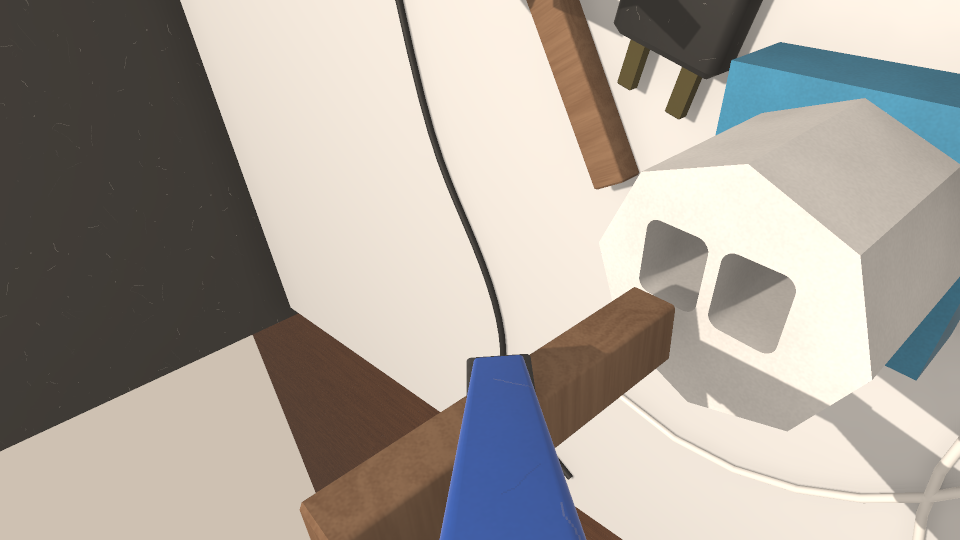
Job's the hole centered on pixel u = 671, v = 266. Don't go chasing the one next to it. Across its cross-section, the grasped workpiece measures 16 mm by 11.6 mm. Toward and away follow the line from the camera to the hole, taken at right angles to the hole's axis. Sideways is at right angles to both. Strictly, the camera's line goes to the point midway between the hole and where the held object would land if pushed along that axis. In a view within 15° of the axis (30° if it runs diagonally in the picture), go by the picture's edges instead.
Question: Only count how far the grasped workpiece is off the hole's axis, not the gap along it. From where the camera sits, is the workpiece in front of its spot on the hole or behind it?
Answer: behind
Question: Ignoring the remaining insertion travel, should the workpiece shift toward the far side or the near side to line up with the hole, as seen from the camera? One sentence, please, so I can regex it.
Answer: It should shift toward the near side.
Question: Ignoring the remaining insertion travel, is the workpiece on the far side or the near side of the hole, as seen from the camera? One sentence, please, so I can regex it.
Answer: It is on the far side.
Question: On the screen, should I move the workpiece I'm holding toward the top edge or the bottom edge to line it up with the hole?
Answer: top
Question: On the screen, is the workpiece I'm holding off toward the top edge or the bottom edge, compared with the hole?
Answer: bottom
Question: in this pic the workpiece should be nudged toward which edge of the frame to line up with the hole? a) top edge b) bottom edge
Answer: a
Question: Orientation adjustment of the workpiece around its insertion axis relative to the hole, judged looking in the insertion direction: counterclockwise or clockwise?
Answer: clockwise
